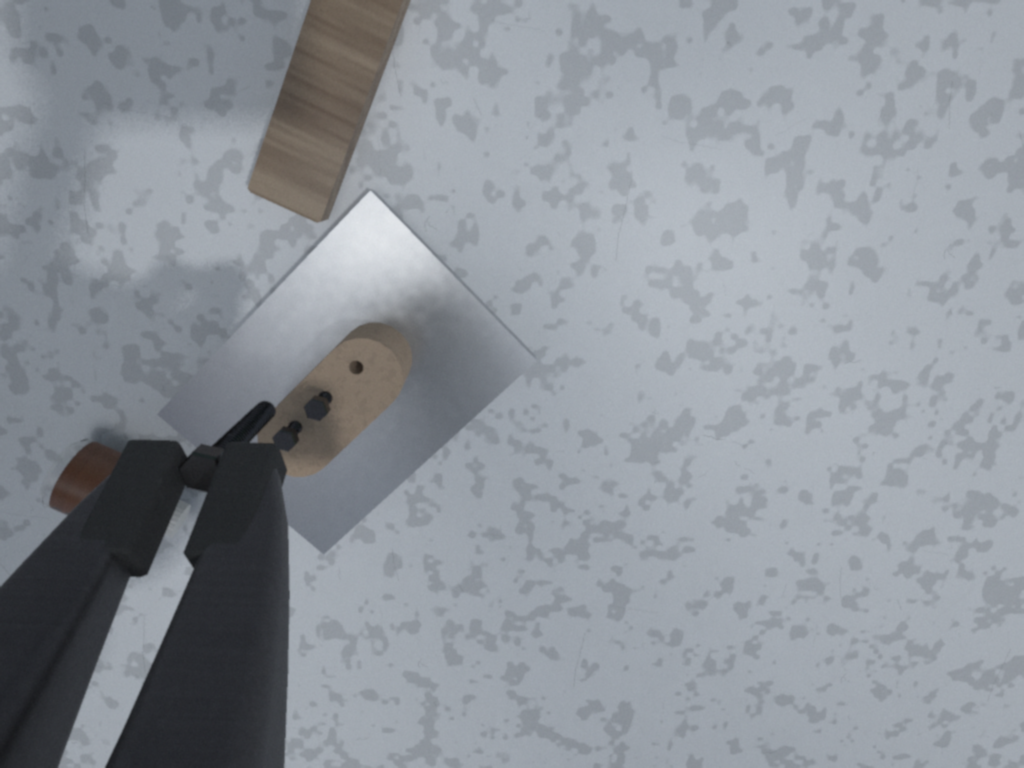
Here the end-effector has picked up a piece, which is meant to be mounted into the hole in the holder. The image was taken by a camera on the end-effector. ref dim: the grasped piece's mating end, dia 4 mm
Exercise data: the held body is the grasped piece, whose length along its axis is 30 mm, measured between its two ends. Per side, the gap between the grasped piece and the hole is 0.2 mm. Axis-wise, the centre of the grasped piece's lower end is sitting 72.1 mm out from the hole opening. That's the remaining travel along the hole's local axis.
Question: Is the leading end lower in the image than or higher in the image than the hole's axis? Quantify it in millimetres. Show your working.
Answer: Leading end at (265, 410), hole at (356, 367)
Gap along the axis ≈ 72.1 mm
Pushed straight in, it lands at (347, 326)
Its miss has a component of 41.2 px toward the top of the picture
Scale that way ≈ 3.3 px/mm
Offset = 41.2 / 3.3 = 12.5 mm
Answer: 12.5 mm higher

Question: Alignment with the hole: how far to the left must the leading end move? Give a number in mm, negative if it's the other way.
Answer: -1.6
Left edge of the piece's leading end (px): (255, 410)
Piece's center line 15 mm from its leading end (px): (237, 438)
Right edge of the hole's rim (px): (363, 367)
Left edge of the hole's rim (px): (348, 367)
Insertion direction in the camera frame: [-0.01, -0.30, 0.95]
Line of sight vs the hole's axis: 20°
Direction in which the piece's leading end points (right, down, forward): [-0.02, -0.29, 0.96]
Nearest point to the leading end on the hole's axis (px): (280, 469)
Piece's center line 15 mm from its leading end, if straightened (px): (236, 439)
